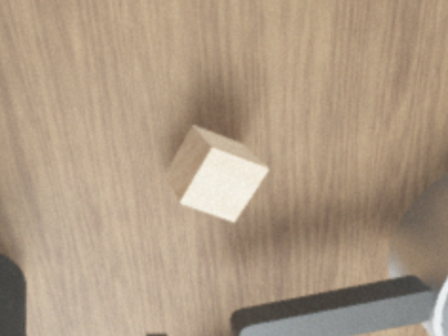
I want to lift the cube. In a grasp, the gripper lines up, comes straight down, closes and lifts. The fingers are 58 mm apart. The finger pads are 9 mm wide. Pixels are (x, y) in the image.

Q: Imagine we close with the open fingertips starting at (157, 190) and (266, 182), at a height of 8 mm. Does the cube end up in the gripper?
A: Yes.
